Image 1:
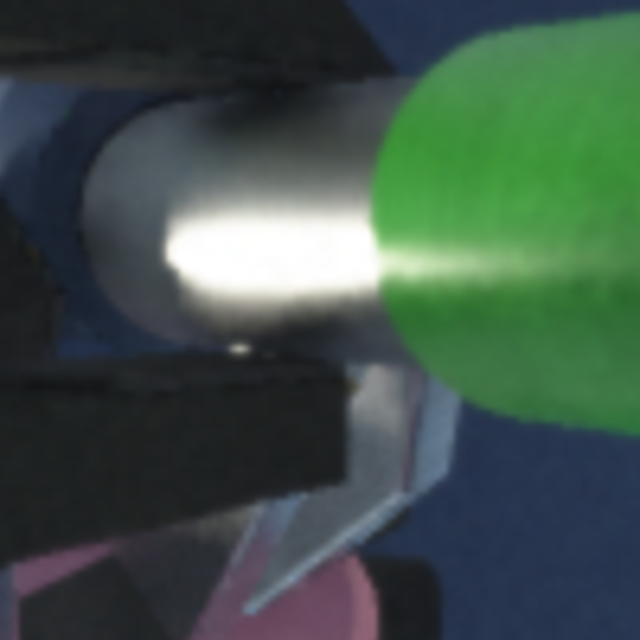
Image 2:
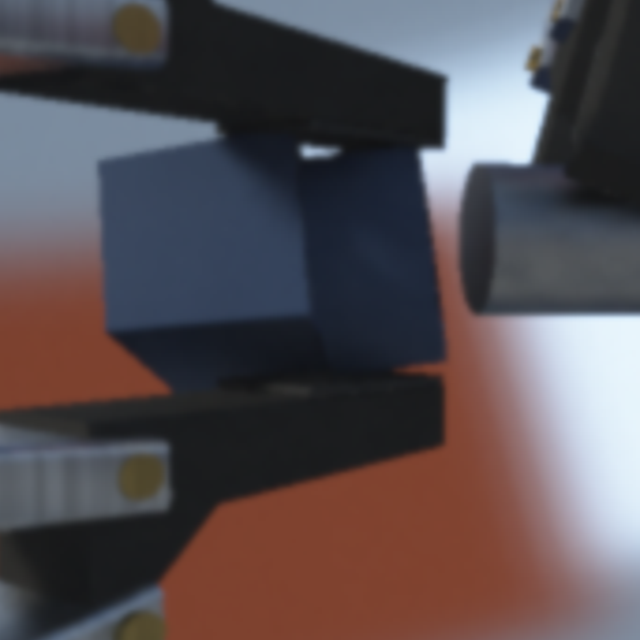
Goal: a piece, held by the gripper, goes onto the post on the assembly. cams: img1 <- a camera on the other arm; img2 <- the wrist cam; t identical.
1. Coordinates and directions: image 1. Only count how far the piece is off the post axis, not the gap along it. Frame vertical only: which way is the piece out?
Toward the top
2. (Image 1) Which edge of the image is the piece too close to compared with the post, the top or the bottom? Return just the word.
top
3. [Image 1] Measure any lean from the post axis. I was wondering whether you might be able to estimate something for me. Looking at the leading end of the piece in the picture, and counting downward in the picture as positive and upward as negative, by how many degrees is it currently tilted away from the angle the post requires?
+15°
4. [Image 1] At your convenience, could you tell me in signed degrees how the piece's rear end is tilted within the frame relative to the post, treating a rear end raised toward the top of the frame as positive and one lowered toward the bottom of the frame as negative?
+15°
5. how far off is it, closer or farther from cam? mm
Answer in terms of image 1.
farther, 1.9 mm
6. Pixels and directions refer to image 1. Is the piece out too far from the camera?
Yes
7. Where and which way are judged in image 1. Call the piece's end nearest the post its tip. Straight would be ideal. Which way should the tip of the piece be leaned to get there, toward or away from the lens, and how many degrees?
Away from the lens, 3°
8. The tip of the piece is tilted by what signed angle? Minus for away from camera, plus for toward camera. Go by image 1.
+3°
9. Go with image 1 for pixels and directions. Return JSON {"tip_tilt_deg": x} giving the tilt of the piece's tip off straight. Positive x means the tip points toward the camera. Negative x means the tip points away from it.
{"tip_tilt_deg": 3}
